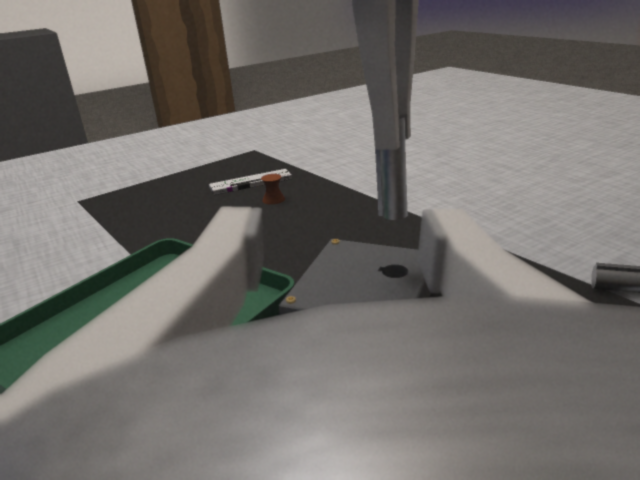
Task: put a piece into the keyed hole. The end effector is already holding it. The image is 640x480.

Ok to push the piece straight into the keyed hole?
Not yet. Tilt the piece's back end 2° right and 5° towards the camera, pivoting on its tip. Then slide it straight in.
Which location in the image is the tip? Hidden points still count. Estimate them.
(395, 215)
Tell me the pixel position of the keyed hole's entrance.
(395, 271)
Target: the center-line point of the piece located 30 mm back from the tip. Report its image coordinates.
(393, 166)
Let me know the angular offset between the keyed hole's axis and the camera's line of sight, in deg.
59°
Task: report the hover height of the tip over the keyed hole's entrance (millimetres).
38.8 mm
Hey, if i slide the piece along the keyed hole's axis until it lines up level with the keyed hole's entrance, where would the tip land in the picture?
(395, 271)
